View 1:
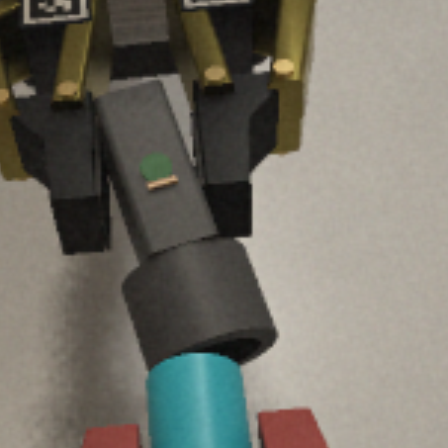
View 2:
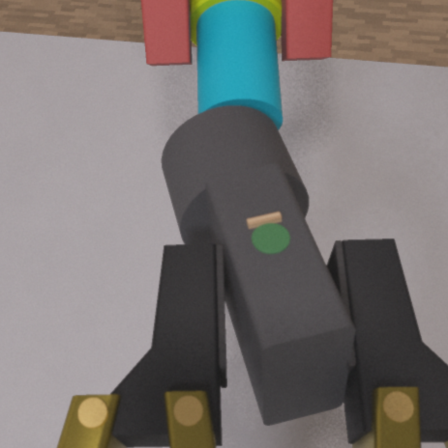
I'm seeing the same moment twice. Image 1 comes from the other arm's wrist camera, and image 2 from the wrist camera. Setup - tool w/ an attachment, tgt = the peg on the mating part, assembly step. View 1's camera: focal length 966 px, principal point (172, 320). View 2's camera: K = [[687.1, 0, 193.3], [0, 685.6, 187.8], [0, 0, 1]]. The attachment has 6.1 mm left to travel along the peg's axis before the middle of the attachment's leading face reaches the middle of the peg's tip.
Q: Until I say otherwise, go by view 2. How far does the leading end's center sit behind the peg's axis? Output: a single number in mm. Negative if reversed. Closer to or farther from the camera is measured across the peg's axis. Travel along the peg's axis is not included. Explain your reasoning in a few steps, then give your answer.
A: View 2: leading end at (220, 153), peg at (240, 122)
View 1: leading end at (214, 358), peg at (194, 380)
Let g be the gap along the axis, d the offset away from view 2's camera, and s the offset to the right in view 2
s ≈ -4.7 mm
In view 2 it looks 6.5 mm out along the axis: 0.84 g + 0.54 d + 0.01 s = 6.5
In view 1 it looks 3.9 mm out along the axis: 0.85 g - 0.53 d + 0.01 s = 3.9
Solving: g = 6.2 mm, d = 2.5 mm
So: 2.5

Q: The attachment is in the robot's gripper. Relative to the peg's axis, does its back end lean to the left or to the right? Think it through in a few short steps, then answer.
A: Leading end at (220, 153)
50 mm back along its center line: (292, 343)
If it were straight, that would be at (228, 380)
The difference has a component of 63.7 px to the right
At about 5.51 px/mm, that's 63.7 / 5.51 = 11.6 mm
Its back end leans asin(11.6 / 50) = 13° that way, so its leading end points to the left
So: Right

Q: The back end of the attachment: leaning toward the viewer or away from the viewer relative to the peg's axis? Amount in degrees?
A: Toward, 16°

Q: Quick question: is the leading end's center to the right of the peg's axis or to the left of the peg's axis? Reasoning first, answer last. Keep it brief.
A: Leading end at (220, 153), peg at (240, 122)
Gap along the axis ≈ 6.1 mm
Pushed straight on, it lands at (220, 129)
Its miss has a component of 20.6 px to the left
Scale that way ≈ 4.44 px/mm
Offset = 20.6 / 4.44 = 4.6 mm
So: Left
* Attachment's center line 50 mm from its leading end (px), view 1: (140, 150)
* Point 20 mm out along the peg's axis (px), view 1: (186, 298)
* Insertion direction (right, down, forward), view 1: [0.07, 0.81, -0.58]
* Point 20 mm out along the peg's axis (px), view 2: (244, 203)
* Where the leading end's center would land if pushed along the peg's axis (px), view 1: (217, 384)

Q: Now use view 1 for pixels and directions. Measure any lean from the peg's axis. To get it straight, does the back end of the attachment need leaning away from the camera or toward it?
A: Away from the camera

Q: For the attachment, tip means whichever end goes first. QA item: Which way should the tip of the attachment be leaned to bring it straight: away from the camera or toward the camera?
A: The tip should be leaned 17° toward the camera.
